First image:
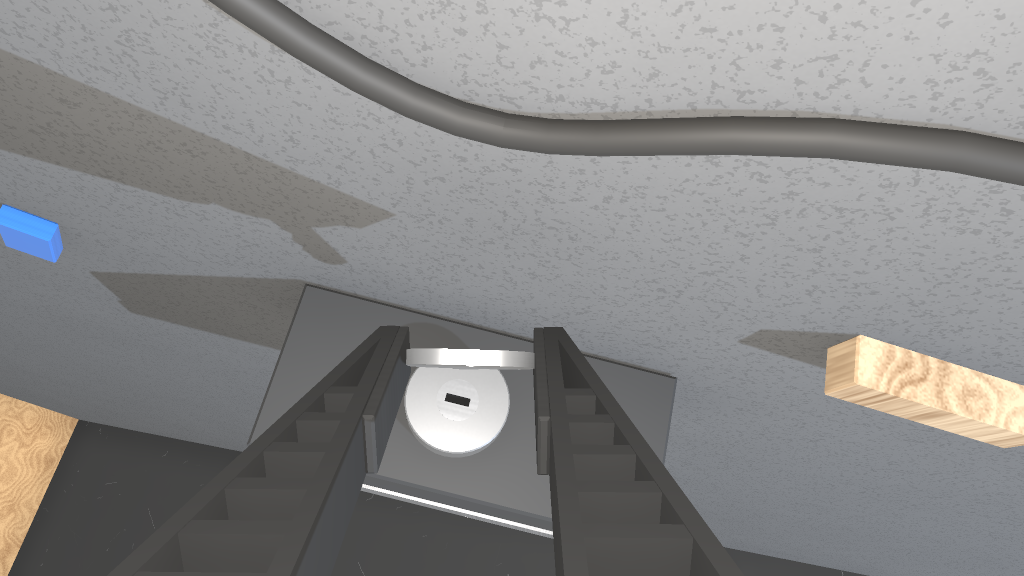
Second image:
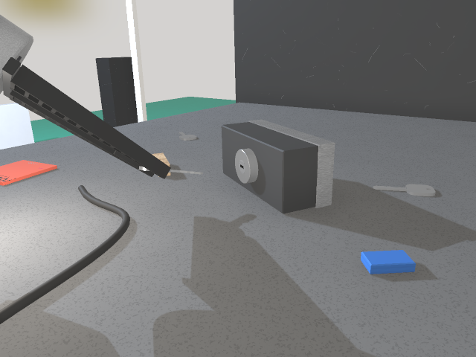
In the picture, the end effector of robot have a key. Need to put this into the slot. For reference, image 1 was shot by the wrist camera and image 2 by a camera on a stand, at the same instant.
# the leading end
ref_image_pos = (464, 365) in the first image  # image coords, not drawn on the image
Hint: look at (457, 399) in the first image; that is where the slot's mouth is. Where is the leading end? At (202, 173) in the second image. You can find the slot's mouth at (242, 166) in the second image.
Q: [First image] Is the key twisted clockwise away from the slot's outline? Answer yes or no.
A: No
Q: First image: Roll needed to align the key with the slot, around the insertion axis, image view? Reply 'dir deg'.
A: cw 13
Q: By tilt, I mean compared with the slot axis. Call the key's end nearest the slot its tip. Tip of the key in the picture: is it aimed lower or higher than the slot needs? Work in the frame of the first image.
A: higher
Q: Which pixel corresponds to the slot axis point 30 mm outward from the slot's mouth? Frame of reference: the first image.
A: (461, 375)
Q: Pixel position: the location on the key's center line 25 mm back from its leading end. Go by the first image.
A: (467, 362)
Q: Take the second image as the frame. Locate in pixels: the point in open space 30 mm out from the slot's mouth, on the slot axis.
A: (211, 171)
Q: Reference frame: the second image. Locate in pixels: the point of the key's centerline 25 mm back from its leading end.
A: (174, 171)
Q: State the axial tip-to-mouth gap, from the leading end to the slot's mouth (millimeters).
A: 38
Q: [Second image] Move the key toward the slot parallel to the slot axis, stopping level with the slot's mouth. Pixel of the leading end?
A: (241, 167)
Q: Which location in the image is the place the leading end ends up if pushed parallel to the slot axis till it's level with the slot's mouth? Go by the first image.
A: (458, 398)
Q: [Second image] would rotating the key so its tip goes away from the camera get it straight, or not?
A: no
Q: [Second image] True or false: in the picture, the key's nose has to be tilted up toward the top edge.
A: True
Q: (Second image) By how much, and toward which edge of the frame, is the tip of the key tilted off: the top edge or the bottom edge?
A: 13° toward the bottom edge
